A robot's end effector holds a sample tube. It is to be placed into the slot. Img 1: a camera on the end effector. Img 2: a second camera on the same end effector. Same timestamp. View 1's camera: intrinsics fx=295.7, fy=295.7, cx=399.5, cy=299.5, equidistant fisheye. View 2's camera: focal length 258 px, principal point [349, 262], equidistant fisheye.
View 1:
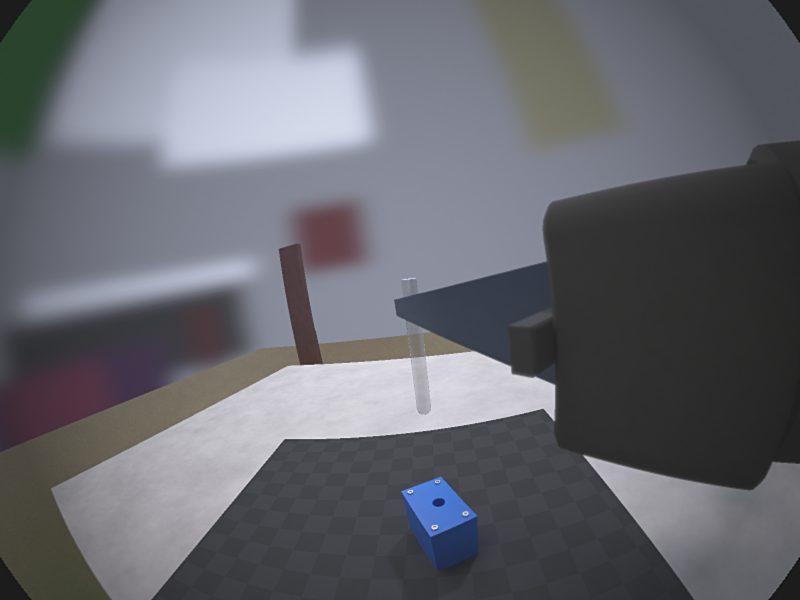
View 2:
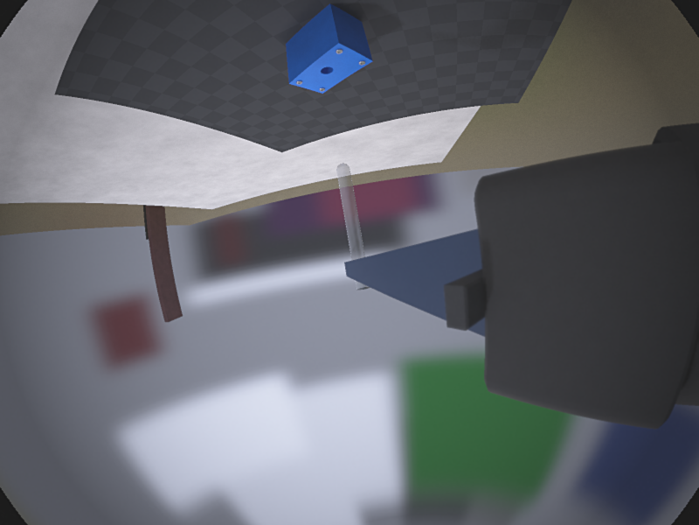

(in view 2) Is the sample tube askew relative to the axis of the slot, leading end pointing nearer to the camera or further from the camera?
Further
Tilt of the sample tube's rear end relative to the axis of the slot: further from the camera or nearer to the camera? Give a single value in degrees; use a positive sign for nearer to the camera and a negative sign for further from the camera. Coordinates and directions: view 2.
3.0
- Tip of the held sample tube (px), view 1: [424, 413]
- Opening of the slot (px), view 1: [438, 502]
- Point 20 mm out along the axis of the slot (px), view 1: [435, 482]
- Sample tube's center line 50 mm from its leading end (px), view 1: [415, 333]
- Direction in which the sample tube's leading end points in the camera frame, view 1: [0.13, 0.99, 0.11]
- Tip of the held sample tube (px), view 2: [342, 163]
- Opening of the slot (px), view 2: [327, 70]
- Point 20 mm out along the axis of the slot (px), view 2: [330, 92]
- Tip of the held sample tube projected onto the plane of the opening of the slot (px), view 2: [327, 70]
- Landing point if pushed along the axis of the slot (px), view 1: [438, 502]
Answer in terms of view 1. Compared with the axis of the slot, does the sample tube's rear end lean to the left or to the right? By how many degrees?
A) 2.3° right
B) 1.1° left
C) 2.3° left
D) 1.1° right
A
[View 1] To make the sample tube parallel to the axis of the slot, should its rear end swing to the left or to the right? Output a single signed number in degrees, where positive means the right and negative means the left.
-2.3
